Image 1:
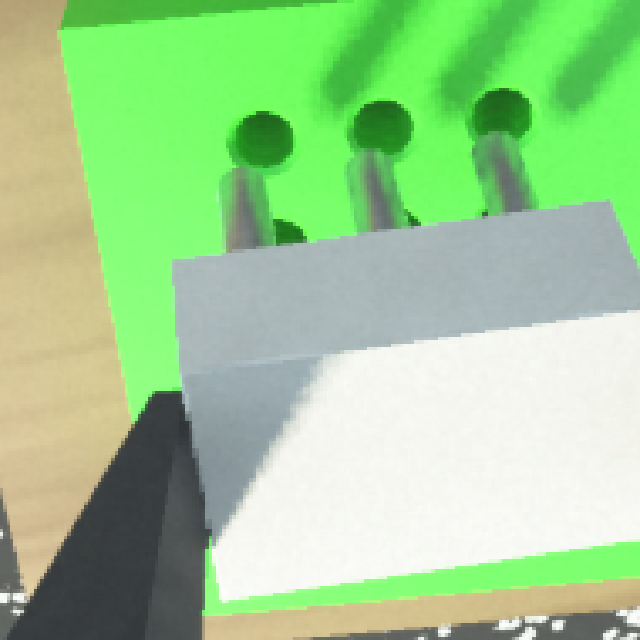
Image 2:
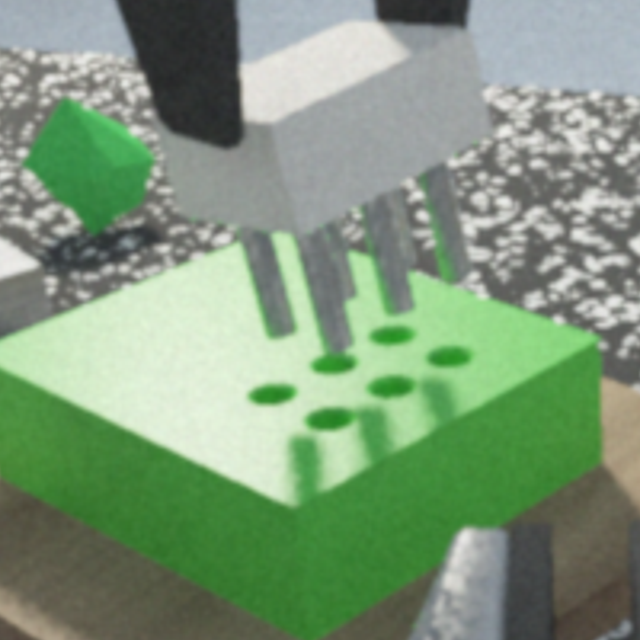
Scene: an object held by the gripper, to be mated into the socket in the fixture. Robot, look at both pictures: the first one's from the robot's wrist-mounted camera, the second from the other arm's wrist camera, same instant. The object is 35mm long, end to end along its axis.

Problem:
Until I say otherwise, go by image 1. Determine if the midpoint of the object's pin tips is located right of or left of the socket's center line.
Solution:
Left

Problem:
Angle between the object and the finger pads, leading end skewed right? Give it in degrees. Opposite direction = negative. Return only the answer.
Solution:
-5

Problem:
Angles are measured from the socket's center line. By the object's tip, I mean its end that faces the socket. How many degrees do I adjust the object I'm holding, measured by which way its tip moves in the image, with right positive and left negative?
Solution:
5°

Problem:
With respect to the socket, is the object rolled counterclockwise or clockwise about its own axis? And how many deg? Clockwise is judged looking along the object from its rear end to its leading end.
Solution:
0°

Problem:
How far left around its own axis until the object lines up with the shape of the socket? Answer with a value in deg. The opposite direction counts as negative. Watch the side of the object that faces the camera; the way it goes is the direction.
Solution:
0

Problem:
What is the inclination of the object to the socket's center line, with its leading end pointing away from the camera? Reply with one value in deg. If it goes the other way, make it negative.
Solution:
-7

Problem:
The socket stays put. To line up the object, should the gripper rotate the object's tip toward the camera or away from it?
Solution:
Rotate the tip 7° away from the camera.

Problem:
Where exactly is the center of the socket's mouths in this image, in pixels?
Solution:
(388, 185)

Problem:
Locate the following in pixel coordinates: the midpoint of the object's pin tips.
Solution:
(374, 224)

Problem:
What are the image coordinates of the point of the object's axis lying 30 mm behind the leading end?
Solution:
(419, 420)

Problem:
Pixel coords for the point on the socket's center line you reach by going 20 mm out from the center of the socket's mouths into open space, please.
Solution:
(396, 277)

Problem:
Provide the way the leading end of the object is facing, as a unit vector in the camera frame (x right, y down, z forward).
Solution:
[-0.12, -0.60, 0.79]

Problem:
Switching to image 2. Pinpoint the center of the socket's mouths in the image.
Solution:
(362, 375)

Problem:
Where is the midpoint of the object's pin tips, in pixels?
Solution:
(371, 303)

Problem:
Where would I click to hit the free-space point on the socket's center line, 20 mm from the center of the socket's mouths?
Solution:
(351, 248)

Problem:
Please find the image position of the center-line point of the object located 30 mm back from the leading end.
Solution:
(321, 104)

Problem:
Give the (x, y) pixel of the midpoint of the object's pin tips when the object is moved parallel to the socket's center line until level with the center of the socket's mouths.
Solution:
(377, 373)

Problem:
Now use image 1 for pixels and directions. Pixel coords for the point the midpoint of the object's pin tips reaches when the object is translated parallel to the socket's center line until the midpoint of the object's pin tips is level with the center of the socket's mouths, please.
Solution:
(371, 174)
